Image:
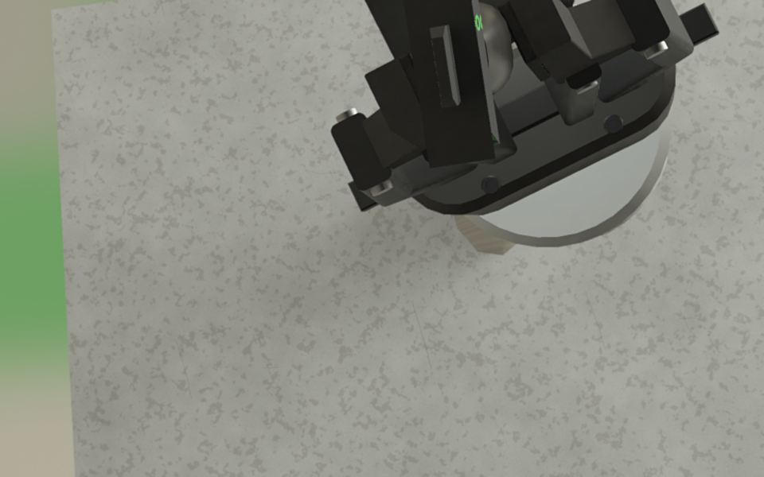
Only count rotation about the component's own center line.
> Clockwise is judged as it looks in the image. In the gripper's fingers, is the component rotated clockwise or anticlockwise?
Clockwise
